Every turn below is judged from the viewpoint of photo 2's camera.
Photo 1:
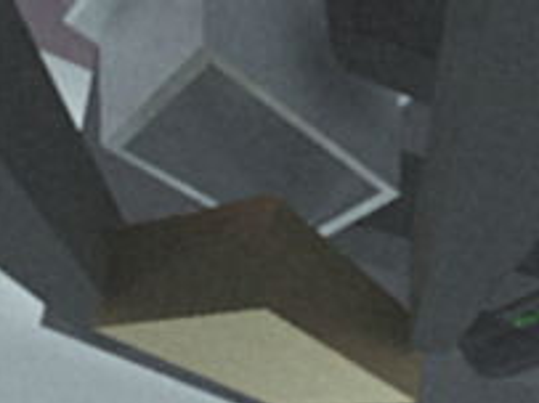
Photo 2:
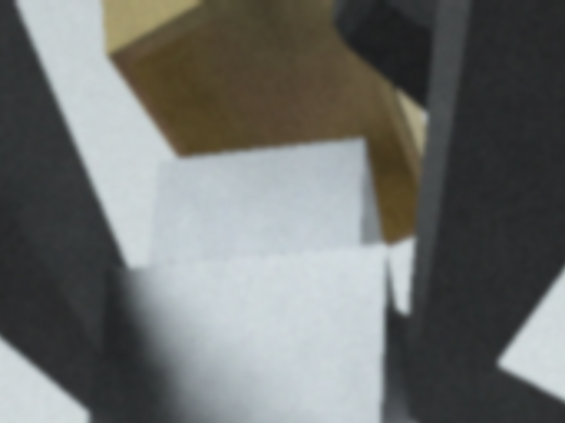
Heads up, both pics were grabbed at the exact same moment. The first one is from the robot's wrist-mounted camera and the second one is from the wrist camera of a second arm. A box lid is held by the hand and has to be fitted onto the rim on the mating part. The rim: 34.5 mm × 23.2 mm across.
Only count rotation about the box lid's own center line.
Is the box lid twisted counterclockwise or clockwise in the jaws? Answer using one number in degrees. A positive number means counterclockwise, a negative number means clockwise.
-31
